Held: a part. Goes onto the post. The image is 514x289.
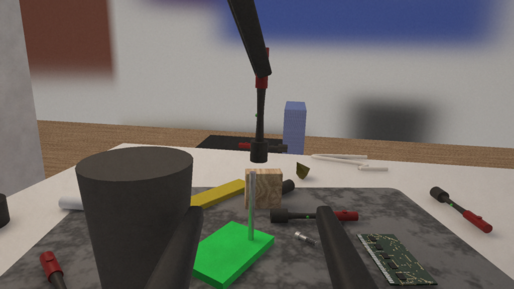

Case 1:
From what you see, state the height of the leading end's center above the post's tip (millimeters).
10.9
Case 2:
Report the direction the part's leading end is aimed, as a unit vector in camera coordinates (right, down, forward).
[-0.03, 0.97, 0.25]
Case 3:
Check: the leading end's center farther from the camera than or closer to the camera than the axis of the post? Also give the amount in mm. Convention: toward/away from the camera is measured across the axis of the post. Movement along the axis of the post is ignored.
Hard to tell from this view: somewhere between 4.0 mm closer and 8.0 mm farther. A closer look or another angle would help.
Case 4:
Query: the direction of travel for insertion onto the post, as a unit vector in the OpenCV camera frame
[-0.03, 0.97, 0.25]
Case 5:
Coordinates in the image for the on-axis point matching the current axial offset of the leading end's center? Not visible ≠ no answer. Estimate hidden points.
[253, 160]
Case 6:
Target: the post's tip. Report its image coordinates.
[252, 172]
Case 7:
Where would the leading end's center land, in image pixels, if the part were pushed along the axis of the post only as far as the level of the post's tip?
[258, 172]
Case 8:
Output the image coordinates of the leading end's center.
[258, 160]
